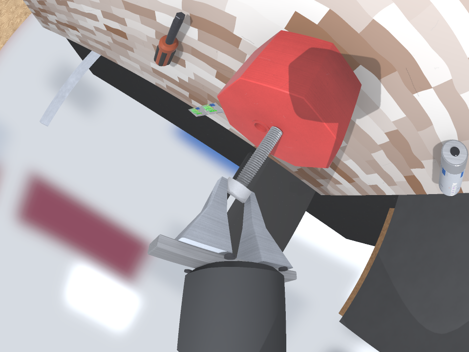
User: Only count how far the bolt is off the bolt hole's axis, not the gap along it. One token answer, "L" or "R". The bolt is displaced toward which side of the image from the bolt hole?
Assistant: R
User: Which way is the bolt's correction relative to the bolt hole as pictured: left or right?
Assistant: Left
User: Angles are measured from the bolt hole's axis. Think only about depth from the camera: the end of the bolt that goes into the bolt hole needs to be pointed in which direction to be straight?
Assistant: Away from the camera
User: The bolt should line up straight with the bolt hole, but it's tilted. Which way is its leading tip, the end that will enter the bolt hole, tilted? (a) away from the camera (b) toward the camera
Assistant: b
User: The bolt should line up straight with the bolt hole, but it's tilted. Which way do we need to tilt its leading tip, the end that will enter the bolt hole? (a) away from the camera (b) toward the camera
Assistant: a
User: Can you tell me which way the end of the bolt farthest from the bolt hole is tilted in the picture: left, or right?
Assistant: Left
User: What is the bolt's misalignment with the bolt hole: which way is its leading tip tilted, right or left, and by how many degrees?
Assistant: Right, 3 degrees
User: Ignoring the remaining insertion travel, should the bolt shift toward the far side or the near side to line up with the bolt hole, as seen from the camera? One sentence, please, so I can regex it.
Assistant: It should shift toward the far side.
